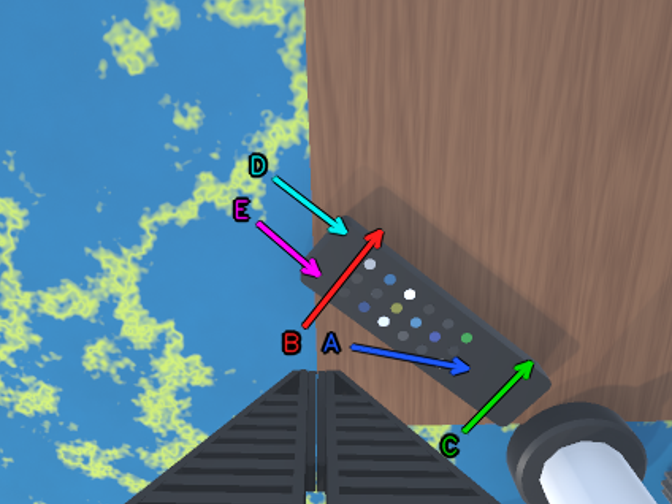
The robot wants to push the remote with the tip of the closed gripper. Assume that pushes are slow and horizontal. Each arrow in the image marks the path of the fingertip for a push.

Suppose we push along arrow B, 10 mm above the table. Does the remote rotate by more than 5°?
Yes.
